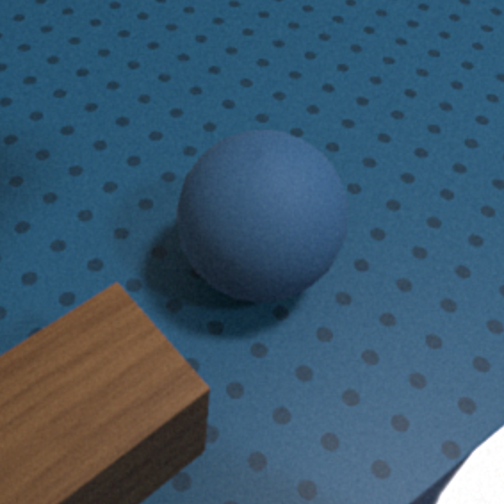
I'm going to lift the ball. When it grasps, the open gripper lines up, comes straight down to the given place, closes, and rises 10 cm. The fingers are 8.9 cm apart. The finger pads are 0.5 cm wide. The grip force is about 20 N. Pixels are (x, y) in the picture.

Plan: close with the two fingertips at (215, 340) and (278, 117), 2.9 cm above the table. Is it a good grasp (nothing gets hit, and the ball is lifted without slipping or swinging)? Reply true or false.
true
